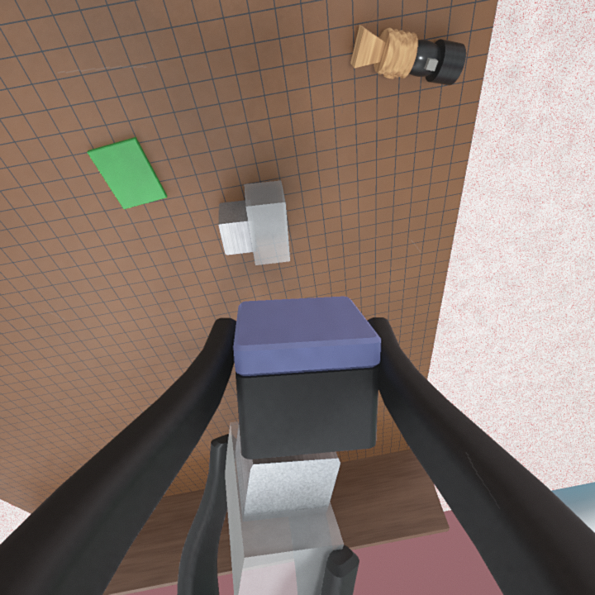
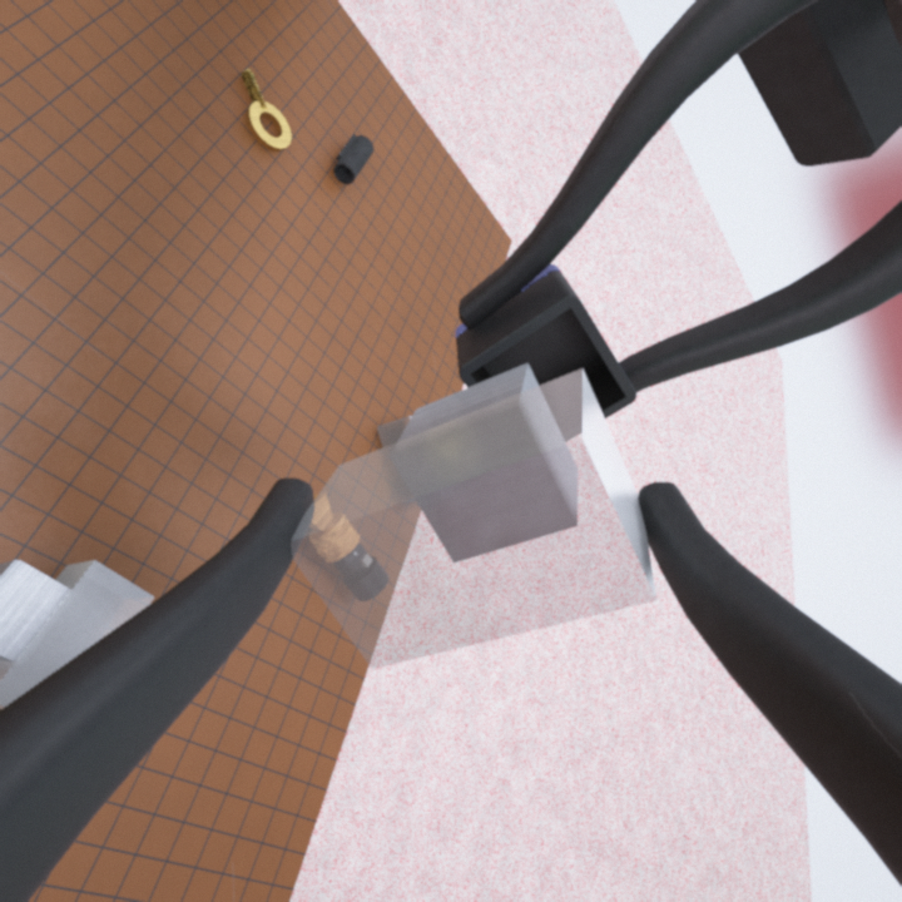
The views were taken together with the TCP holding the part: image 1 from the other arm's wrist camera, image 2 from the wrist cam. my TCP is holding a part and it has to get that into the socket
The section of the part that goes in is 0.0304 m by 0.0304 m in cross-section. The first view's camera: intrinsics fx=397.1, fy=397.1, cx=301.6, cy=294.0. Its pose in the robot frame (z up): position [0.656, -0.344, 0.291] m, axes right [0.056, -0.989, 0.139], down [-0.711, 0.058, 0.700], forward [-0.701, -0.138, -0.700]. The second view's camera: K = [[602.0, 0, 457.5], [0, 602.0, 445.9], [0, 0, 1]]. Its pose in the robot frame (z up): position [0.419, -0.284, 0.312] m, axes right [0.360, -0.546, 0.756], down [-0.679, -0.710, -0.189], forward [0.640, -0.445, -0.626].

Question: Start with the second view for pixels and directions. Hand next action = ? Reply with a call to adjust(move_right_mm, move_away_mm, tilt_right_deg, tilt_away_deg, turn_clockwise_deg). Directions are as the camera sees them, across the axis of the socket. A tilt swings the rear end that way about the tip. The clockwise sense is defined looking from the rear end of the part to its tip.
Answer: adjust(16.4, -1.5, 11, 6, -8)

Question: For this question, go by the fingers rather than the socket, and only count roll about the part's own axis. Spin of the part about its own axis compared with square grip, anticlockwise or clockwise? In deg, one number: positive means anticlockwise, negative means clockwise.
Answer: 27

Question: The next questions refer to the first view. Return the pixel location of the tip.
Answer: (288, 429)

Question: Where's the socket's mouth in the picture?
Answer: (302, 414)

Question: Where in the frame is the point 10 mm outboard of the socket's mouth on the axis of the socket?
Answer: (303, 442)

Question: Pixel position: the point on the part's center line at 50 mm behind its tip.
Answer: (270, 521)

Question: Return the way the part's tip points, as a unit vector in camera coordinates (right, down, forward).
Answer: [0.16, -0.90, -0.41]

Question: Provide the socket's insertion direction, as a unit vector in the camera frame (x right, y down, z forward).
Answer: [-0.02, -0.96, -0.29]

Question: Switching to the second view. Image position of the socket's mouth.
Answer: (549, 385)

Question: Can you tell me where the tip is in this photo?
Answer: (498, 436)

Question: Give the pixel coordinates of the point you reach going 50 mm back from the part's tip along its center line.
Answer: (464, 561)

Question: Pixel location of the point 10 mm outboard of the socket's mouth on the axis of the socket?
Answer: (555, 402)

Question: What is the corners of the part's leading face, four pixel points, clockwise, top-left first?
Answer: (421, 408), (526, 364), (574, 464), (472, 499)

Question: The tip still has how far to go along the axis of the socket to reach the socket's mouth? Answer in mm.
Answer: 16.2 mm

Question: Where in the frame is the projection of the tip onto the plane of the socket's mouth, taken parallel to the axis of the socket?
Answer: (492, 406)

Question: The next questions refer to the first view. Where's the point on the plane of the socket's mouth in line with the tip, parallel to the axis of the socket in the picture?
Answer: (286, 388)

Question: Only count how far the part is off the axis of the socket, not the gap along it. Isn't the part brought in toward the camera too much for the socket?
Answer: No

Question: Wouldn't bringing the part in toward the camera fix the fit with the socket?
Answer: Yes
